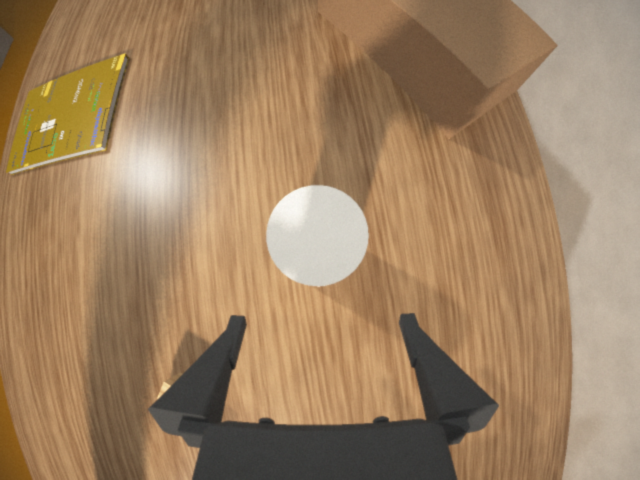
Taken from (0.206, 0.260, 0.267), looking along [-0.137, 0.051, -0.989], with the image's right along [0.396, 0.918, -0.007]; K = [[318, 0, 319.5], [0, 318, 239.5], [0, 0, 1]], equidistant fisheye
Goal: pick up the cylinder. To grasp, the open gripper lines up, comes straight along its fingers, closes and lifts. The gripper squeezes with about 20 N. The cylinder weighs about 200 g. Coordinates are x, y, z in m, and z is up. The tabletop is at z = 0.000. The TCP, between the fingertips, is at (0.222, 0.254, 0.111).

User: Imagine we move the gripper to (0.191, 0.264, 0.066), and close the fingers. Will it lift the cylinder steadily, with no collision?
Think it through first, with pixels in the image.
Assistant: Open fingertips: (259, 262) and (378, 260)
Their height above the table: 0.066 m
Way in: clear.
The fingers overlap it by 0.029 m from their tips.
Width at the pads: 0.046 m
Once gripped, the pads press on it about 15° from head-on.
Weight: about 200 g
Center of mass: (318, 249)
The pads can hold that.
Answer: Yes.

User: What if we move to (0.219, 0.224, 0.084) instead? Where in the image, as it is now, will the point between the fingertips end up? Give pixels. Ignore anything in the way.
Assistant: (273, 331)

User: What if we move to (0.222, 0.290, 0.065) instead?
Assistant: (374, 290)

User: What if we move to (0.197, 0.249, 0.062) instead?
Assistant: (300, 279)

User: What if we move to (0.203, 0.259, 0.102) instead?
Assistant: (317, 282)

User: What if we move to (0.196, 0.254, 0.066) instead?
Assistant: (306, 275)

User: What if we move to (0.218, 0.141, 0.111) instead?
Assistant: (135, 382)

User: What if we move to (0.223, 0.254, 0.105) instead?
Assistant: (323, 322)
